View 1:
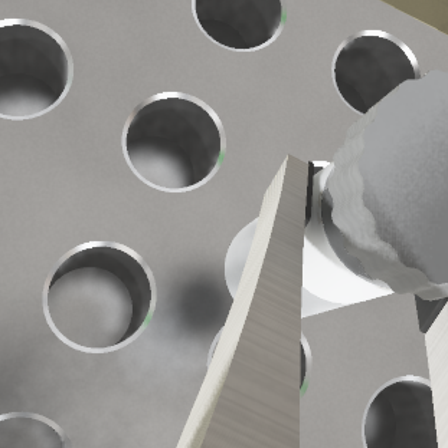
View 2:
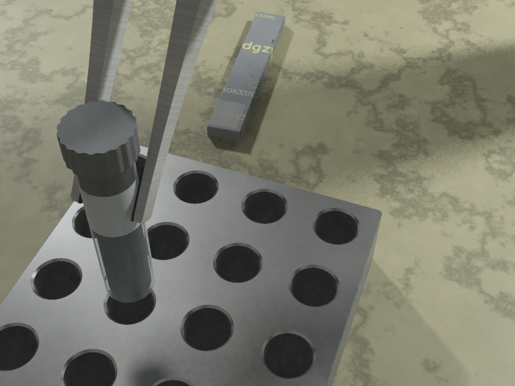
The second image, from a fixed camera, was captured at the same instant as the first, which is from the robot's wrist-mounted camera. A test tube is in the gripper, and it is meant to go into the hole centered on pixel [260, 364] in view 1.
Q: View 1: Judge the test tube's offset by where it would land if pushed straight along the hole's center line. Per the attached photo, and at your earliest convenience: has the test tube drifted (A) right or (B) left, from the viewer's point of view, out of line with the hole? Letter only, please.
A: B
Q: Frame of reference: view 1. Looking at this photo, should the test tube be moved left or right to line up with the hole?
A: It should be moved right.
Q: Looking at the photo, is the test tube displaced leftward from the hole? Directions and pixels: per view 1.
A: Yes
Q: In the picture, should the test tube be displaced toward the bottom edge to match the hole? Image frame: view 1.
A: Yes
